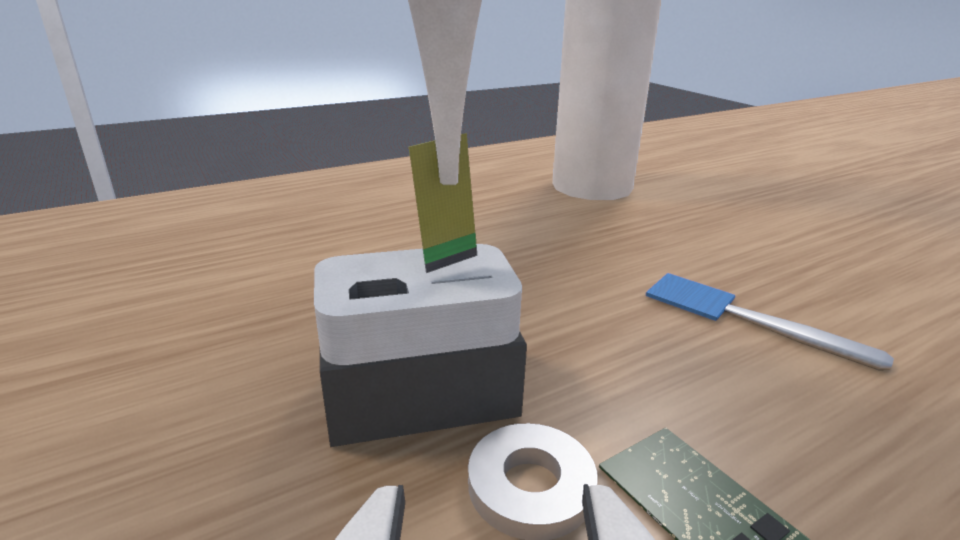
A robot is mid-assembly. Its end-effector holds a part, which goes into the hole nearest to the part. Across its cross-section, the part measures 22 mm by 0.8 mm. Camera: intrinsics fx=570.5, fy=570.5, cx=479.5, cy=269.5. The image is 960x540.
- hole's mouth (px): (462,279)
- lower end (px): (452,263)
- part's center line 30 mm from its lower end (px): (443,189)
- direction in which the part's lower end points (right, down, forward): [0.07, 0.87, 0.49]
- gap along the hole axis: 4.0 mm
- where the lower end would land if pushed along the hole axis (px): (452,273)
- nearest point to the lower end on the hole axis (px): (462,270)
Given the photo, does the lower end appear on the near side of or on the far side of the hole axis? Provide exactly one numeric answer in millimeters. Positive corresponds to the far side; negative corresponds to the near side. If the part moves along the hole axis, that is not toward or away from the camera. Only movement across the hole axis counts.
+4.9
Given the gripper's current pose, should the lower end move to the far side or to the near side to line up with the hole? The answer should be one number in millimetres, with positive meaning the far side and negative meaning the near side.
-4.9
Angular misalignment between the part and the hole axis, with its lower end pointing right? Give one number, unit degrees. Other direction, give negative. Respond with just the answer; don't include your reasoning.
+5.5
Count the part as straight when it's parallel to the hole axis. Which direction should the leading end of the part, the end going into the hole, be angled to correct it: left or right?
left
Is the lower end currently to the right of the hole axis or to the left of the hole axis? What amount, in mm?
left, 3.7 mm
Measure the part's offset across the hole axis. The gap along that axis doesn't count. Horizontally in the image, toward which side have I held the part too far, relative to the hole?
The left.
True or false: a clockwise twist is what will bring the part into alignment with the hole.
True
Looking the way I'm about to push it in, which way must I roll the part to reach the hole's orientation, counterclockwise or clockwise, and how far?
Clockwise, 16.9°.
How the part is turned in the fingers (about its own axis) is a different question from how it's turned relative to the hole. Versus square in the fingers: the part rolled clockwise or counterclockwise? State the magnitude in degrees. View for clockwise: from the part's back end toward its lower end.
counterclockwise, 30.5 deg
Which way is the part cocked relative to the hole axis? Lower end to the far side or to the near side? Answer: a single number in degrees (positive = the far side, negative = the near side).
+1.1
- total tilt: 5.6 deg
